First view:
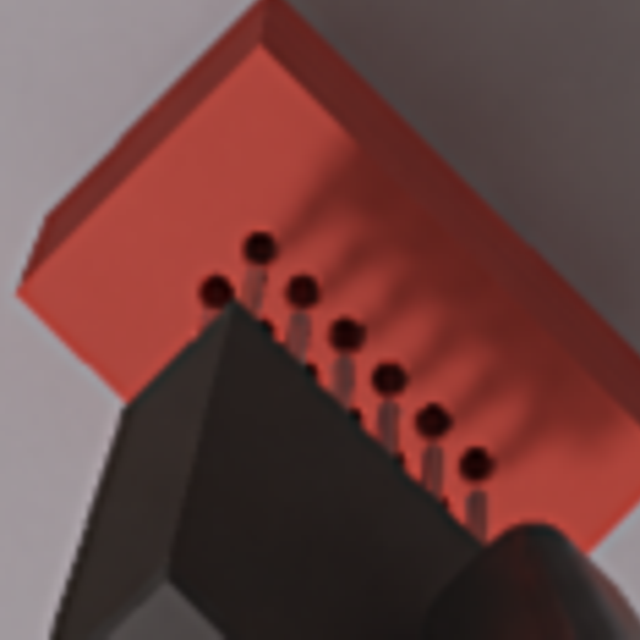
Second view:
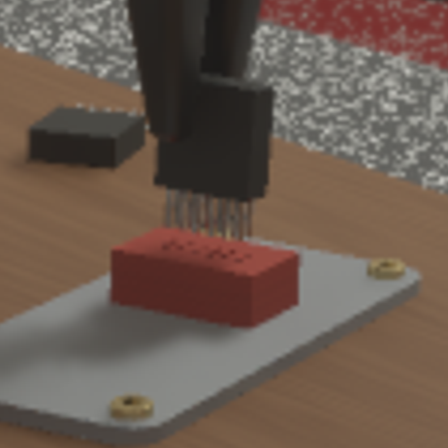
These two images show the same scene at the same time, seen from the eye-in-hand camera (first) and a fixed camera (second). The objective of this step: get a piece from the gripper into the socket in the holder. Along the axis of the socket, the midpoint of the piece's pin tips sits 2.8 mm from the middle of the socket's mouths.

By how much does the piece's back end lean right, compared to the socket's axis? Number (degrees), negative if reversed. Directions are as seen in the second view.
2.1
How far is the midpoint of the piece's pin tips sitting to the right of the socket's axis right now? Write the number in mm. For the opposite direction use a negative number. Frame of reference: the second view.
0.0
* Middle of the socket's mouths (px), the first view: (346, 379)
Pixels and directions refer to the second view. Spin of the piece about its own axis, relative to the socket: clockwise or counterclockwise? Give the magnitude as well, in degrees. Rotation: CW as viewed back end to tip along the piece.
0.0 degrees
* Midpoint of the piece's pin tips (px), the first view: (344, 410)
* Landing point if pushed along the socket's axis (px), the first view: (346, 380)
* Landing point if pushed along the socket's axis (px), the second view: (206, 250)
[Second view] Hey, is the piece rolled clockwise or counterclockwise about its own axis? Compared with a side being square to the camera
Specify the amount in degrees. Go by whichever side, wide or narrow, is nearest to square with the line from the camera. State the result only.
29.7 degrees clockwise
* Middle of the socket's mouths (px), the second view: (206, 250)
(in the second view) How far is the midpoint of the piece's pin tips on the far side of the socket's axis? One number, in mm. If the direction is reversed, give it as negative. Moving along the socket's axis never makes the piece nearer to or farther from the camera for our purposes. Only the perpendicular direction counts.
0.0
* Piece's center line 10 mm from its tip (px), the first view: (325, 553)
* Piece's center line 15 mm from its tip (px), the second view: (214, 138)
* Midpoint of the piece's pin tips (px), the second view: (207, 233)
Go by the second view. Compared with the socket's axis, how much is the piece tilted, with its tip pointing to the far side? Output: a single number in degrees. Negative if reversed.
-3.6
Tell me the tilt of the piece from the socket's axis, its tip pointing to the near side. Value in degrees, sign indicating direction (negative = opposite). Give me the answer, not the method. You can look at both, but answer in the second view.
3.6
